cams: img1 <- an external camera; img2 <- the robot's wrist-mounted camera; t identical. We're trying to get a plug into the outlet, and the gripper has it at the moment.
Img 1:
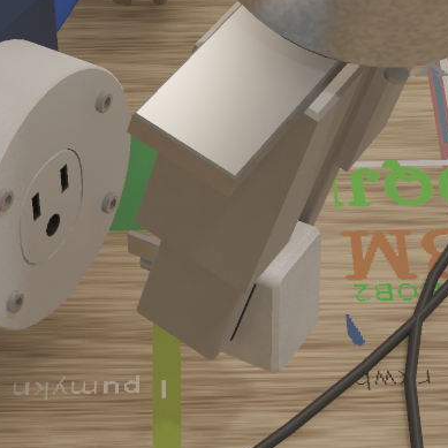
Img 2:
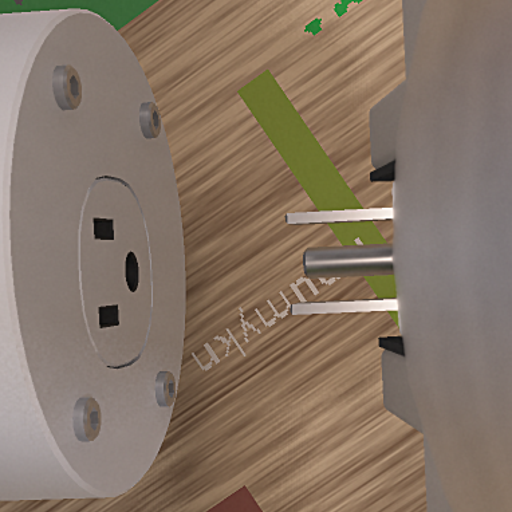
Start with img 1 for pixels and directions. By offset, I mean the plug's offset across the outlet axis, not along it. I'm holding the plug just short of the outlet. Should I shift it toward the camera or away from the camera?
I should shift it away from the camera.
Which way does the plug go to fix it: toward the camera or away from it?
Away from the camera, 1 mm.
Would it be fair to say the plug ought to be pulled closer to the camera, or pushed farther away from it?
pushed
